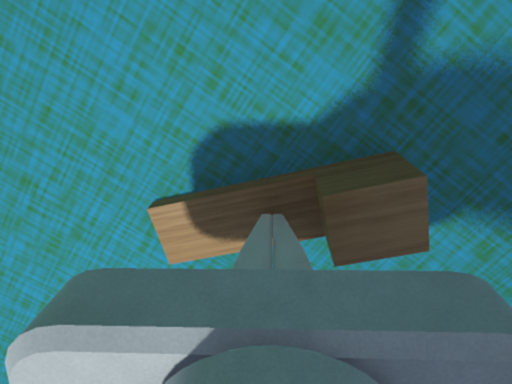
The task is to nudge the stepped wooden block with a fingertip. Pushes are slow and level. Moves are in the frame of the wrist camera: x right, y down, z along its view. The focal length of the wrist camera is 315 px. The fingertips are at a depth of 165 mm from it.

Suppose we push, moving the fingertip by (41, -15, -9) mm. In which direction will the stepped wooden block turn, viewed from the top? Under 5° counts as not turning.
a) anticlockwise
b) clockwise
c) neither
c

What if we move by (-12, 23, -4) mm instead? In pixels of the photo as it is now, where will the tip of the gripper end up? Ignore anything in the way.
(249, 264)

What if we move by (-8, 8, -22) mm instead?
(257, 240)
